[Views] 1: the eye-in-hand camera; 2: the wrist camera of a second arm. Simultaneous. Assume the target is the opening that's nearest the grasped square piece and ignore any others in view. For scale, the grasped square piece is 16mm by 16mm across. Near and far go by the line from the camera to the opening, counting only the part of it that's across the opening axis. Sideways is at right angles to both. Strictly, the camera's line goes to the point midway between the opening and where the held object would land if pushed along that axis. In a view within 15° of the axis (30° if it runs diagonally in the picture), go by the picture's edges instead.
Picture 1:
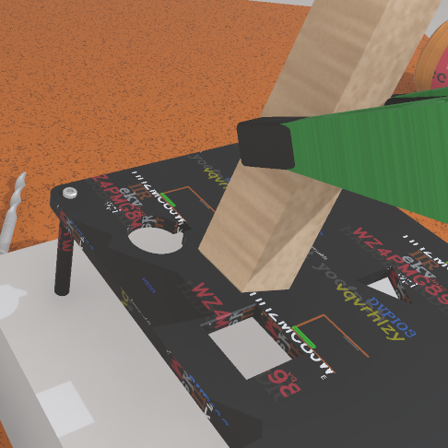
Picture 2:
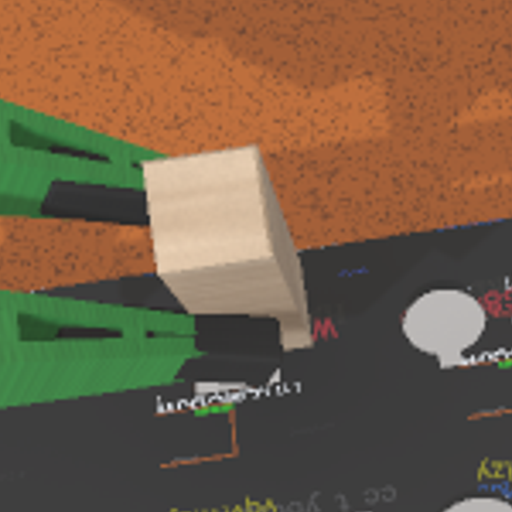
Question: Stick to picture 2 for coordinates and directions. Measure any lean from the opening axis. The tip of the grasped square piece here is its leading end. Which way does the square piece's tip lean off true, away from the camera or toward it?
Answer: Away
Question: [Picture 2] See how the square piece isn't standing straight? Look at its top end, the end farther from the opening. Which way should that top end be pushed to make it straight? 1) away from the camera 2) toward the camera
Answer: 1
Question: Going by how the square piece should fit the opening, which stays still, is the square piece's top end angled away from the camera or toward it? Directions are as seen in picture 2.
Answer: The top end is angled 18 degrees toward the camera.
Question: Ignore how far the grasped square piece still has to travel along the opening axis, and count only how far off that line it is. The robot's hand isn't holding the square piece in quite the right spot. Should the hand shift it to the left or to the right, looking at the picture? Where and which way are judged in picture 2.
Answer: It should shift it to the left.
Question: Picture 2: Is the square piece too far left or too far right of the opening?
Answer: right
